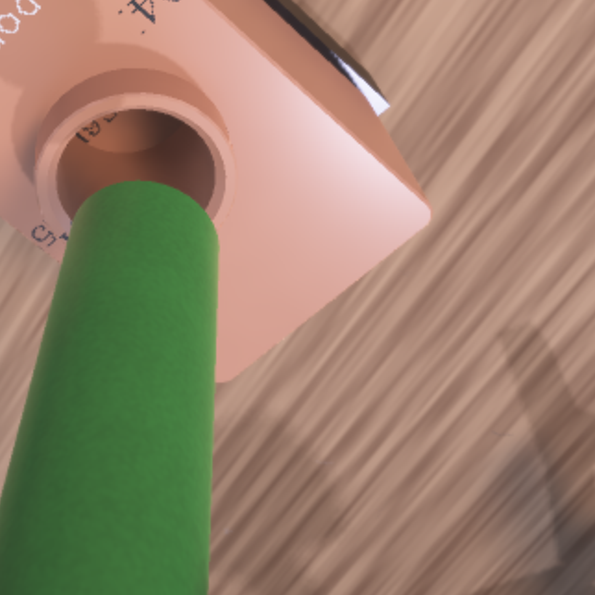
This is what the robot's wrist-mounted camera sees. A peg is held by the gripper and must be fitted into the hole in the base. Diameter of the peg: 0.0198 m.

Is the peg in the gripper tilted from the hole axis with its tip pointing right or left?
right
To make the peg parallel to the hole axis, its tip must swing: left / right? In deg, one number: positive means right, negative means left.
-10
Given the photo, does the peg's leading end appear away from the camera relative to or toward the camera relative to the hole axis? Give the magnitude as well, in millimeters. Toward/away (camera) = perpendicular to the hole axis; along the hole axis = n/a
toward, 5.3 mm
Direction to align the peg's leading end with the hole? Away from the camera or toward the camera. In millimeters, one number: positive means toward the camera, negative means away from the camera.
-5.3
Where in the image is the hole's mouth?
(136, 184)
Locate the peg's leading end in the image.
(145, 235)
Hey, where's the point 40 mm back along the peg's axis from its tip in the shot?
(107, 492)
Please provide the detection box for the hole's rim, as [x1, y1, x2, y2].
[56, 114, 216, 251]
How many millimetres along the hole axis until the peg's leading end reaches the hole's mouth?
19.7 mm
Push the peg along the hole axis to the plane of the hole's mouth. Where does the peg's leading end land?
(134, 155)
